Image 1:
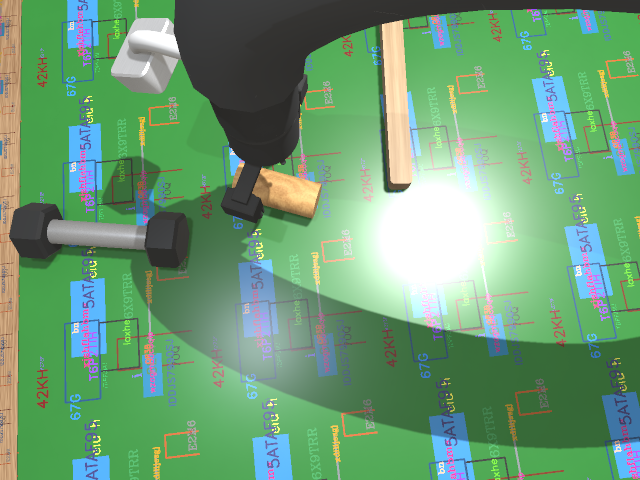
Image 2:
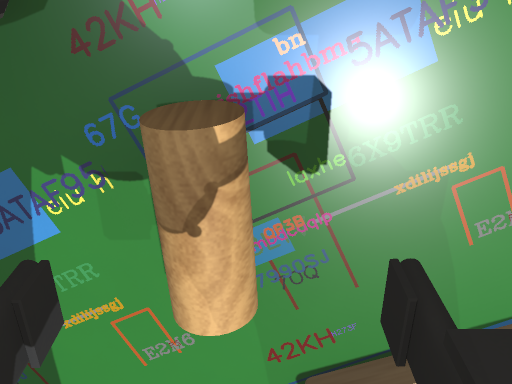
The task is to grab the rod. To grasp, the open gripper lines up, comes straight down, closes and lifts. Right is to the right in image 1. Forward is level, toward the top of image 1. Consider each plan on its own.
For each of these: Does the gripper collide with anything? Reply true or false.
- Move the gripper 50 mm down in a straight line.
false
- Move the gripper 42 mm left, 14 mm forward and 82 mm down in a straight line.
true
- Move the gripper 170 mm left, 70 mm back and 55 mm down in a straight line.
true
